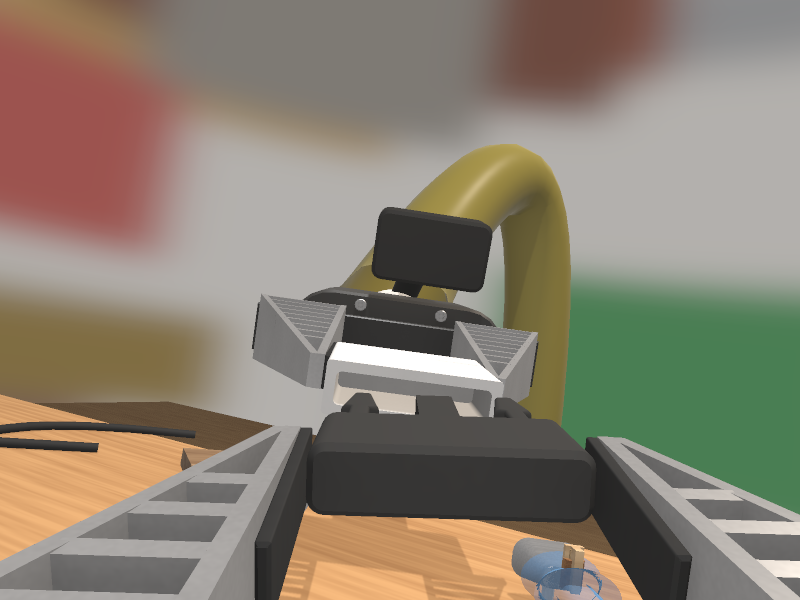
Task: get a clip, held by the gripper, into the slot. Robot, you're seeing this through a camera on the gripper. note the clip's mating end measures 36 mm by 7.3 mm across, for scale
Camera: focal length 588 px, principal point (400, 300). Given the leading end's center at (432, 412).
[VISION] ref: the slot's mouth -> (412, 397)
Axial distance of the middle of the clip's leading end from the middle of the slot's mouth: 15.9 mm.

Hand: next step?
Swing the clip's tail end 2° right, pivoting on its leading end. Twist it 6° clockwise, as seen from its tail end. Move the clip 2.9 mm left. Then guide it straight in.
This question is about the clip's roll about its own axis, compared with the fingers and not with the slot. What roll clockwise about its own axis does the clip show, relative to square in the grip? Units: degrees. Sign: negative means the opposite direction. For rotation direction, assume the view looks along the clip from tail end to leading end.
0
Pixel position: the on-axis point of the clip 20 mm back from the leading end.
(440, 441)
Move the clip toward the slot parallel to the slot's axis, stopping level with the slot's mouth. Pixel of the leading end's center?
(425, 396)
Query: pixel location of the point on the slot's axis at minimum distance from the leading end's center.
(418, 414)
